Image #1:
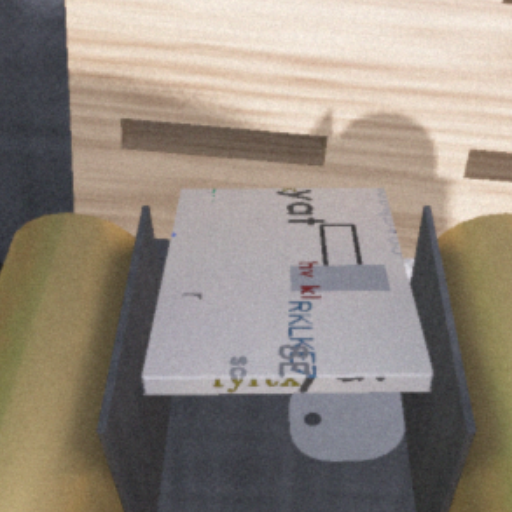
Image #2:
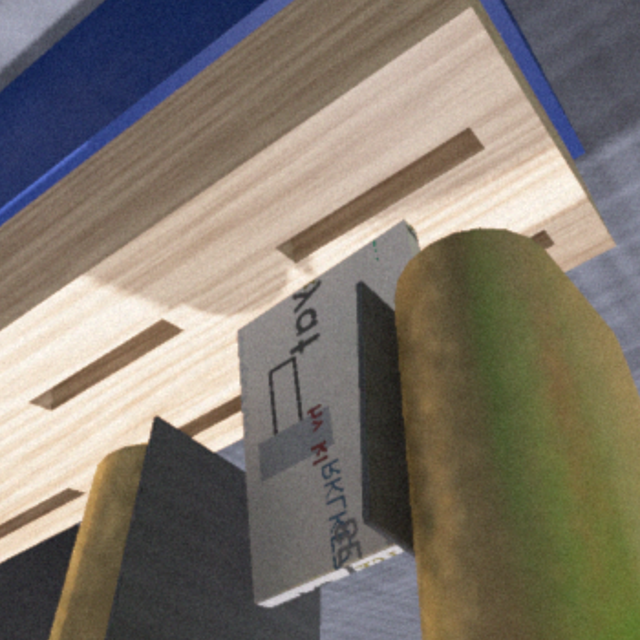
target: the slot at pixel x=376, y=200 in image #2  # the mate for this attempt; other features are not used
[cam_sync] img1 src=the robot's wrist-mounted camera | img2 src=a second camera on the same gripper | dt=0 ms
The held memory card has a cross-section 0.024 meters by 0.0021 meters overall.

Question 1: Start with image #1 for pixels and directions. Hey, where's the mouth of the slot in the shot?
(224, 142)
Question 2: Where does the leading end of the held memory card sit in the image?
(283, 195)
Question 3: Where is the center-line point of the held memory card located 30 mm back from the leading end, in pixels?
(287, 369)
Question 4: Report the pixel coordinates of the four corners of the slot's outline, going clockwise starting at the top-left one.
(120, 117), (327, 136), (324, 166), (121, 148)
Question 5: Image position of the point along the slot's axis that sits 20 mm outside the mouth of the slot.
(209, 212)
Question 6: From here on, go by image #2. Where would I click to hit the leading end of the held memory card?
(320, 281)
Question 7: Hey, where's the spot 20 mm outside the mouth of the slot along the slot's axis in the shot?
(419, 344)
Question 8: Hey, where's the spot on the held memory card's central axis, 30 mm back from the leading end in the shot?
(360, 541)
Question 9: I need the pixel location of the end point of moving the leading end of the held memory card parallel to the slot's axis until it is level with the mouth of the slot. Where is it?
(307, 223)
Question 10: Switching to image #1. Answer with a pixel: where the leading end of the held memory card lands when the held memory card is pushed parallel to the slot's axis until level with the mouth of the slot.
(283, 167)
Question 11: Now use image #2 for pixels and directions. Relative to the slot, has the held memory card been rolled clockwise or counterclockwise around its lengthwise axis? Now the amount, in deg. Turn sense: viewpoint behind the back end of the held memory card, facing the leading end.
counterclockwise, 5 degrees
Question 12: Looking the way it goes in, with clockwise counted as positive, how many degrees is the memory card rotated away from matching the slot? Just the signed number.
-5
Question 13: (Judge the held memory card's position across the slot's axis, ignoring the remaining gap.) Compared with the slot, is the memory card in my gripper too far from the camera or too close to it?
It's too far from the camera.
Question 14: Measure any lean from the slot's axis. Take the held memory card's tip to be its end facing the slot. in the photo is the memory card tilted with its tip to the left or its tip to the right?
right
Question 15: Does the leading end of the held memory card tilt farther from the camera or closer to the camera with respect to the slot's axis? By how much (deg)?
farther, 3 degrees
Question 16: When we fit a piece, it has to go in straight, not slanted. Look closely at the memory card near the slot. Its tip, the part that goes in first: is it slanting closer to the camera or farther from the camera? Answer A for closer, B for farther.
B
